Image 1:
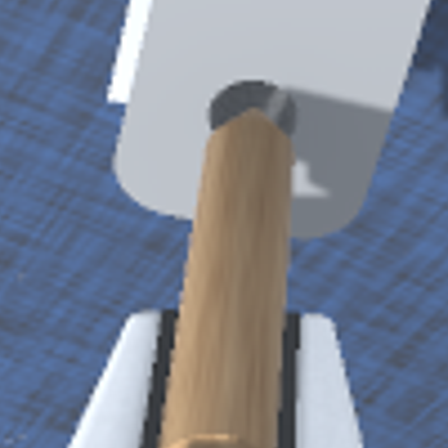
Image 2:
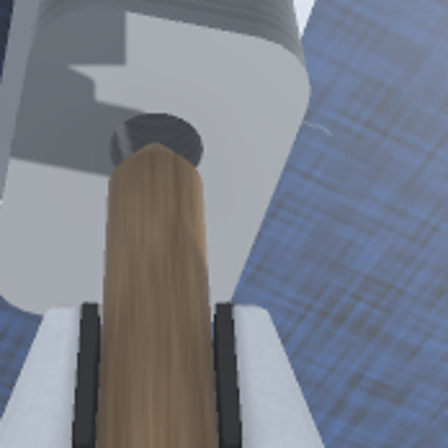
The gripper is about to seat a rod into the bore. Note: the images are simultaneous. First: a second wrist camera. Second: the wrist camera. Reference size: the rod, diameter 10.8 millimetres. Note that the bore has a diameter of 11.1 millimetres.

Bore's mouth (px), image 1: (253, 116)
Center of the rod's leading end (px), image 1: (253, 116)
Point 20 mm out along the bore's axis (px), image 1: (239, 247)
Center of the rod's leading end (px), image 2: (155, 151)
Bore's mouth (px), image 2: (155, 150)
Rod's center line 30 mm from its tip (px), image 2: (156, 352)
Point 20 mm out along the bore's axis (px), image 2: (155, 273)
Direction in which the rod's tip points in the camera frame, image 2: [-0.01, -0.62, 0.78]
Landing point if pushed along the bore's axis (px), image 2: (155, 150)
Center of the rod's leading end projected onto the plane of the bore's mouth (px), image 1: (253, 116)
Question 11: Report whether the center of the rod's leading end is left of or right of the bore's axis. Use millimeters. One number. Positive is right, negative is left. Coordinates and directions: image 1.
0
